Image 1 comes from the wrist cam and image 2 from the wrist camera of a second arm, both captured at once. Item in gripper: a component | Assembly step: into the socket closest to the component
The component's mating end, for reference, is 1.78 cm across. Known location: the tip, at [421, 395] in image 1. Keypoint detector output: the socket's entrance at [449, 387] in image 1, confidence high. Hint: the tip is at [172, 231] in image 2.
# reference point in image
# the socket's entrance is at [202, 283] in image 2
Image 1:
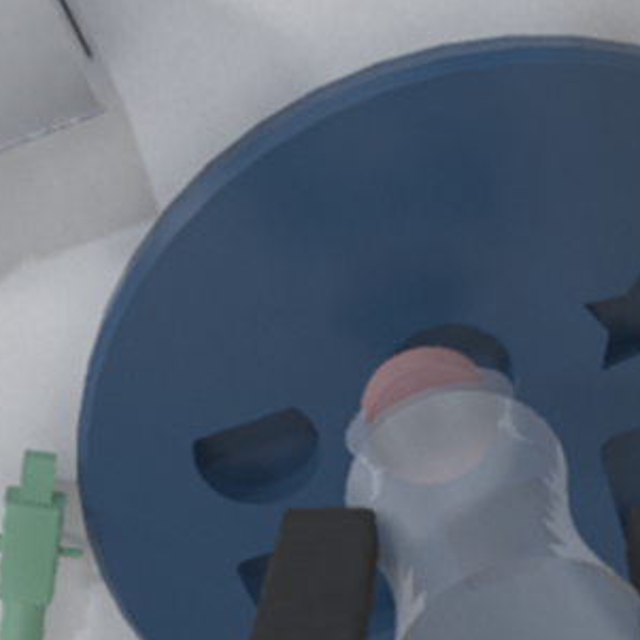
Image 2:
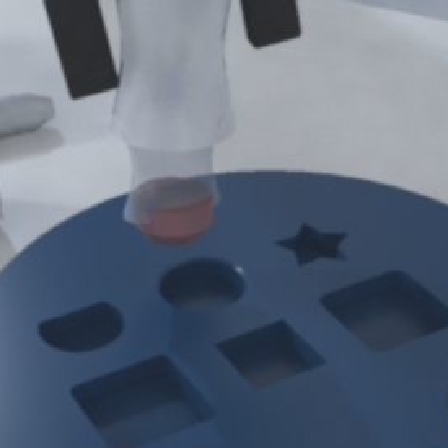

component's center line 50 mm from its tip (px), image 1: [500, 605]
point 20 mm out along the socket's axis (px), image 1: [469, 459]
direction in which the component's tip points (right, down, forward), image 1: [-0.21, -0.53, 0.82]
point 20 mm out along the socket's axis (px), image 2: [200, 207]
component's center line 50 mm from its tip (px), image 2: [172, 11]
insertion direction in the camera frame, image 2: [0.03, 0.77, 0.64]
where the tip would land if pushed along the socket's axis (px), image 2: [174, 272]
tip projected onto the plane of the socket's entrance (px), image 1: [412, 356]

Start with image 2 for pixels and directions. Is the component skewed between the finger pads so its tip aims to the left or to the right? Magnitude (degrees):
left, 12°

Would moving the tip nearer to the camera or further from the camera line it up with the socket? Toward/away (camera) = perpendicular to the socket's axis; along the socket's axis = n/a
nearer

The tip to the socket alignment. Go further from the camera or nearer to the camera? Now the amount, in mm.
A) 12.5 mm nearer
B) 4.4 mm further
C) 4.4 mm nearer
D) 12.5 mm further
C

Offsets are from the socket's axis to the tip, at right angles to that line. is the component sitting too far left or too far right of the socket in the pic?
too far left

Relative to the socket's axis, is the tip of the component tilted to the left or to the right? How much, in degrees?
left, 2°

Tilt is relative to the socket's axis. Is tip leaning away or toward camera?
toward
